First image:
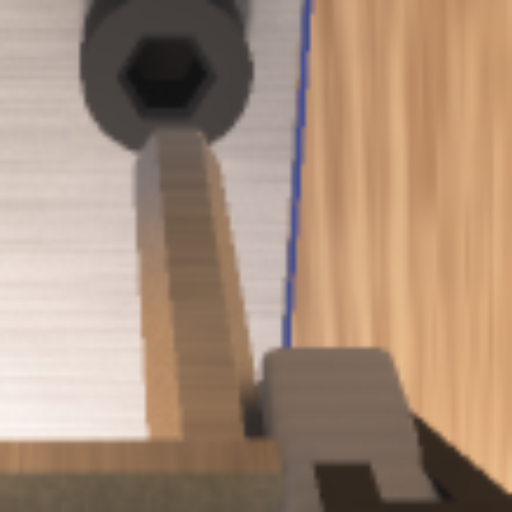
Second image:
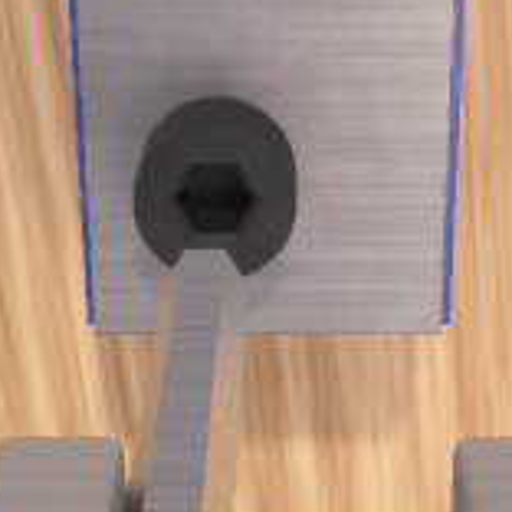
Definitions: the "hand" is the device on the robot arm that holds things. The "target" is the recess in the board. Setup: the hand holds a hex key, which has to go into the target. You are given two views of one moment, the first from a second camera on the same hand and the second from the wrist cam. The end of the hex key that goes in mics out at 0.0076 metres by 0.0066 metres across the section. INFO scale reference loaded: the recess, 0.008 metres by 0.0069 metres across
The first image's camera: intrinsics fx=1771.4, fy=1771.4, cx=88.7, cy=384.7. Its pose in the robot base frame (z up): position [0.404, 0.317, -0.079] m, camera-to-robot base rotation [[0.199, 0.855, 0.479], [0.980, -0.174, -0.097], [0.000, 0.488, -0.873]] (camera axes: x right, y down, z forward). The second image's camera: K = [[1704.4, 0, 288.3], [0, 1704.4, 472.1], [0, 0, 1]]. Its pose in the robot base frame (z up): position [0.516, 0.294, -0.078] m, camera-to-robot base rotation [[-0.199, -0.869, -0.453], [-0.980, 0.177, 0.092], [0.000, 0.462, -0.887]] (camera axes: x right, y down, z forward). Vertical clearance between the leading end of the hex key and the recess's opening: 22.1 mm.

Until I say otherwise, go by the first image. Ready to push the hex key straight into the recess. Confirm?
Yes. It's lined up and straight, so push it straight in.
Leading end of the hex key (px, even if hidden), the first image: (176, 162)
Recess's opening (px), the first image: (166, 77)
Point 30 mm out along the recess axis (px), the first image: (180, 199)
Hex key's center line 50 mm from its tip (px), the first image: (210, 469)
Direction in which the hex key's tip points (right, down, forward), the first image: [0.00, -0.49, 0.87]
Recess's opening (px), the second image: (214, 204)
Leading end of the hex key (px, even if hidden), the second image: (205, 282)
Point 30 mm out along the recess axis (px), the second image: (201, 316)
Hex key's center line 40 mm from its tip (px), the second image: (181, 490)
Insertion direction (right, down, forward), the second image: [0.00, -0.46, 0.89]
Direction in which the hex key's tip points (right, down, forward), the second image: [0.00, -0.46, 0.89]
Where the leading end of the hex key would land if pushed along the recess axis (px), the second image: (214, 204)
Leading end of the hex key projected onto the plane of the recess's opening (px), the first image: (166, 77)
